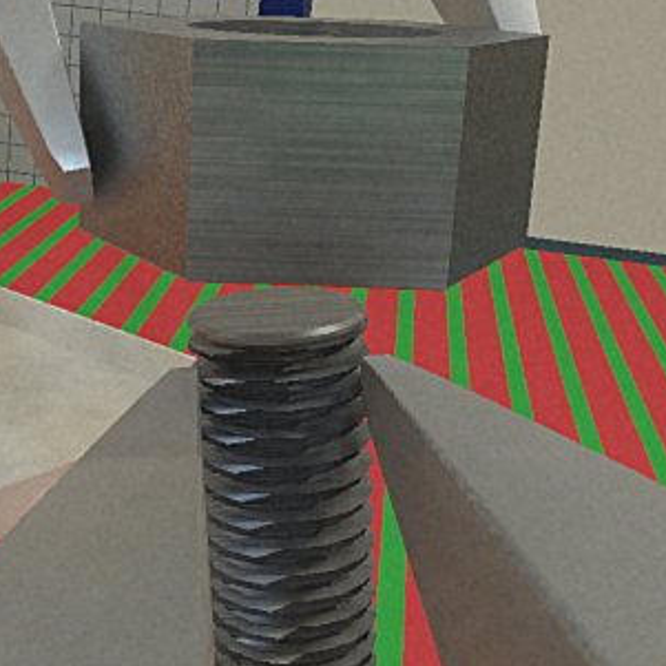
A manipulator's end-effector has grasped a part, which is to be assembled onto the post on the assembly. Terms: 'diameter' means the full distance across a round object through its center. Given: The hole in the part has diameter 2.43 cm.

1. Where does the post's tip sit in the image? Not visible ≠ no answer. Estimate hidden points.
(276, 308)
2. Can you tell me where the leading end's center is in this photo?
(301, 239)
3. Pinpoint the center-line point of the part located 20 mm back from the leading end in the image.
(313, 32)
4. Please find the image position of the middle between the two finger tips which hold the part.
(305, 142)
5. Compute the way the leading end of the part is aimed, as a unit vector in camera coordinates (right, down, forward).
[-0.03, 0.95, 0.30]
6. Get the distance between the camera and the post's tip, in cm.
17.1 cm
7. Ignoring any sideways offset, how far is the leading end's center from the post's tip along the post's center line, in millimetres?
17.1 mm
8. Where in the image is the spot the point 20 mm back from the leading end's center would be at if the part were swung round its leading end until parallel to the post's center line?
(293, 33)
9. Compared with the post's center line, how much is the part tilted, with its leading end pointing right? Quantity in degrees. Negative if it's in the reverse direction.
-6
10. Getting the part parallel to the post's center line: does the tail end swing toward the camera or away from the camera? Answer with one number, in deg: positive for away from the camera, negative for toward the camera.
0
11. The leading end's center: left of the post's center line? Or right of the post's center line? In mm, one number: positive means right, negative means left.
+3.2
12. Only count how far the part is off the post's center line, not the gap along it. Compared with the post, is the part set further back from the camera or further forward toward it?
Further forward
